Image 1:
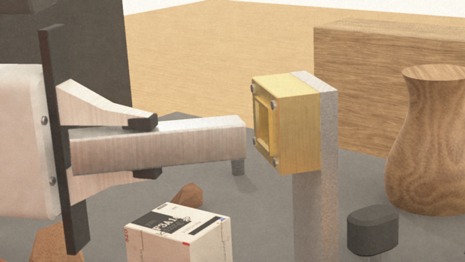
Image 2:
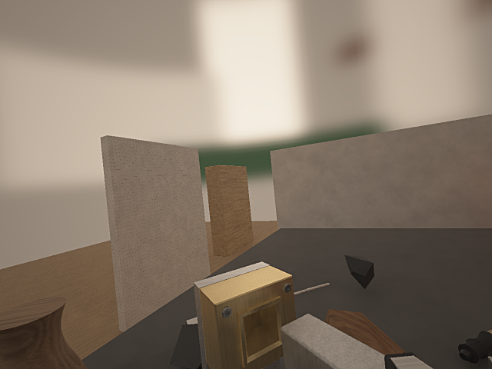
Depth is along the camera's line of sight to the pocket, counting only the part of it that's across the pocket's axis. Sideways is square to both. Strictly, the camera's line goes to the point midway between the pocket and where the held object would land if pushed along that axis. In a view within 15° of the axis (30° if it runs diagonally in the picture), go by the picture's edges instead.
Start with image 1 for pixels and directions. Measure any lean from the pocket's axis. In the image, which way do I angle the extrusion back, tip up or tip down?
Tip up
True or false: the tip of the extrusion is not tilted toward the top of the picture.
True
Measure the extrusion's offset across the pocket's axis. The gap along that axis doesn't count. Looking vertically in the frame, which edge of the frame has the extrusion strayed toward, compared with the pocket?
The bottom edge
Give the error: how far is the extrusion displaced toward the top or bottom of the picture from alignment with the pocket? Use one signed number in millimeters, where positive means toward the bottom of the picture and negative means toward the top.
+4.6 mm
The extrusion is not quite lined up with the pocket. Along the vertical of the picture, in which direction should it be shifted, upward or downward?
Upward
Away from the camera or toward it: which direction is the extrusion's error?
Toward the camera.
